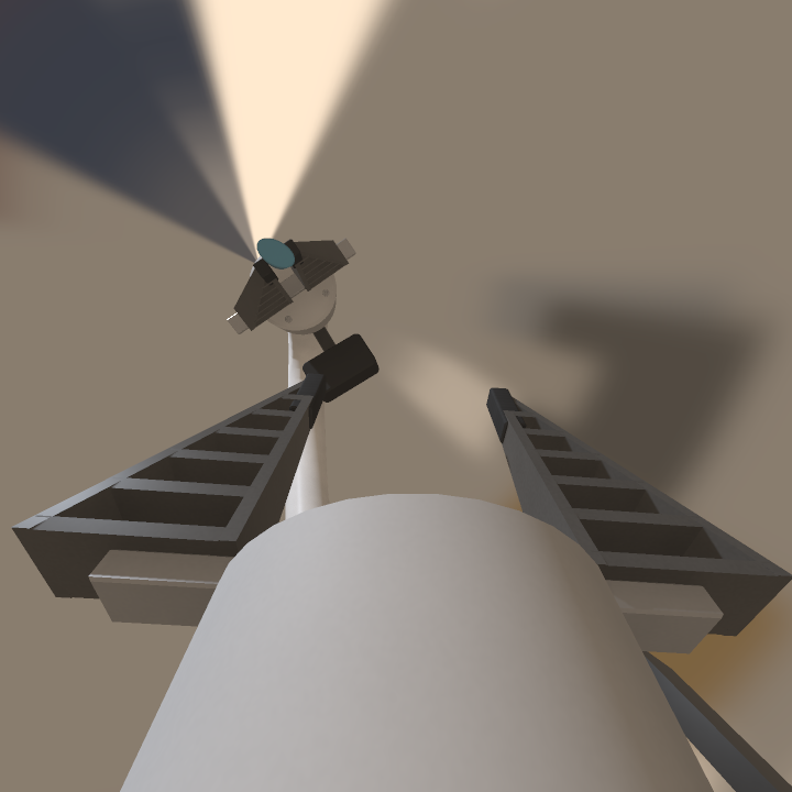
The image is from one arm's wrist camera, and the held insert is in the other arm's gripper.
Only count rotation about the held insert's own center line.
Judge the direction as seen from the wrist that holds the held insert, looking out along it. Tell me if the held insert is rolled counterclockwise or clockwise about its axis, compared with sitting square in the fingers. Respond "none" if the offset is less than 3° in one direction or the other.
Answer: Clockwise
